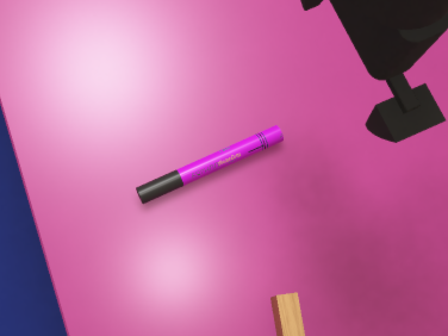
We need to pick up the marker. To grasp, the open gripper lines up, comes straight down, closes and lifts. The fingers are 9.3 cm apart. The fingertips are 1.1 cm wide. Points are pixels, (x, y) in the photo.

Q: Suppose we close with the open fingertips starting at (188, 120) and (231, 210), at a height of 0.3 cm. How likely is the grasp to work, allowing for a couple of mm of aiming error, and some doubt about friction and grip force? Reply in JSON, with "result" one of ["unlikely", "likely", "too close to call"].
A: {"result": "likely"}
